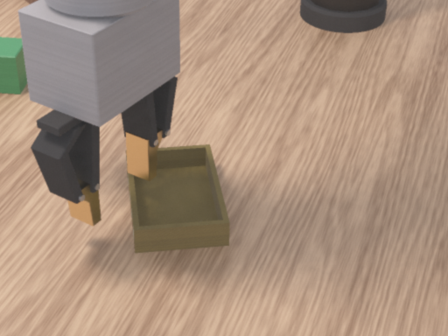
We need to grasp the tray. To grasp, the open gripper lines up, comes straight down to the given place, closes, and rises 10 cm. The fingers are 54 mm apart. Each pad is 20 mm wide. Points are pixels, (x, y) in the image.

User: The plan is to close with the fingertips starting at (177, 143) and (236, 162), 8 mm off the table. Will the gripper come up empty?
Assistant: Yes
